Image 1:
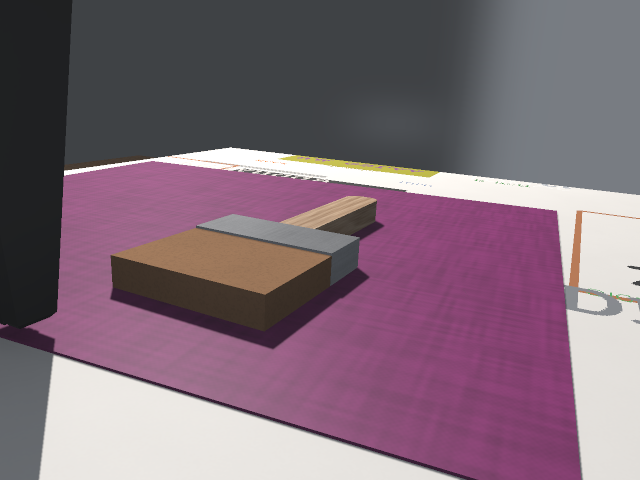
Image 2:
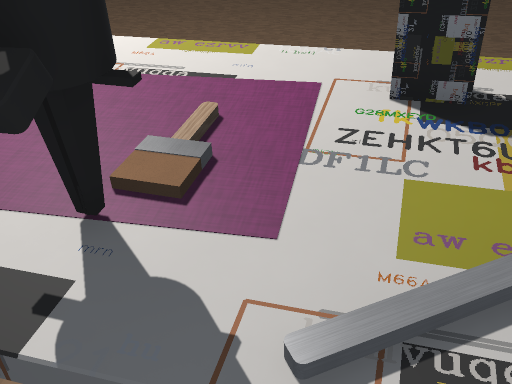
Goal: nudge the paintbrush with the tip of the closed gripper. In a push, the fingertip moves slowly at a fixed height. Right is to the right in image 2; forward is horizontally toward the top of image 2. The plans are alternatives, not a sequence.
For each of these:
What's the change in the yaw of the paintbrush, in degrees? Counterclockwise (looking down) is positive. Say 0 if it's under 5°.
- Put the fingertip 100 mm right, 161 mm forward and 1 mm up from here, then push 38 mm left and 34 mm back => 18
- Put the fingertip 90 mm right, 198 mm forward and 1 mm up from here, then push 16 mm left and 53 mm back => 0
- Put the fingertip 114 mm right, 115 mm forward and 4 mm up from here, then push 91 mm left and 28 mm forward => 43
